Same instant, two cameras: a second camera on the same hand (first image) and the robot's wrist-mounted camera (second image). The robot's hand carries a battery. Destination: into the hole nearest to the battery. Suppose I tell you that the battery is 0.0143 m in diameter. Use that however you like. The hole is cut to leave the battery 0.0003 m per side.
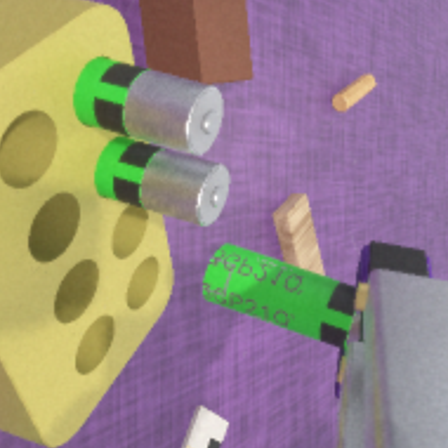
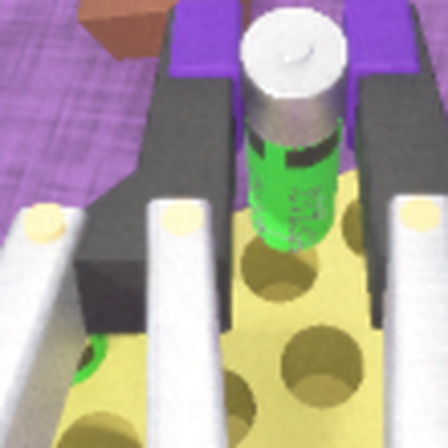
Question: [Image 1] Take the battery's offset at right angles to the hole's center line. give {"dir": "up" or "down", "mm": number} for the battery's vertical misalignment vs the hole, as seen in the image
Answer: {"dir": "down", "mm": 3}
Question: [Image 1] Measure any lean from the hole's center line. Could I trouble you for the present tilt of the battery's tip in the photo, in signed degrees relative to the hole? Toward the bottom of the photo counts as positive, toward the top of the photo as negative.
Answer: -2°
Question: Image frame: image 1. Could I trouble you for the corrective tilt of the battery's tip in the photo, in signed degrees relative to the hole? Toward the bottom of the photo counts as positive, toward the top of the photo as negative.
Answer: +2°
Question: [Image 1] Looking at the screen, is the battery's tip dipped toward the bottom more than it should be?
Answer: No
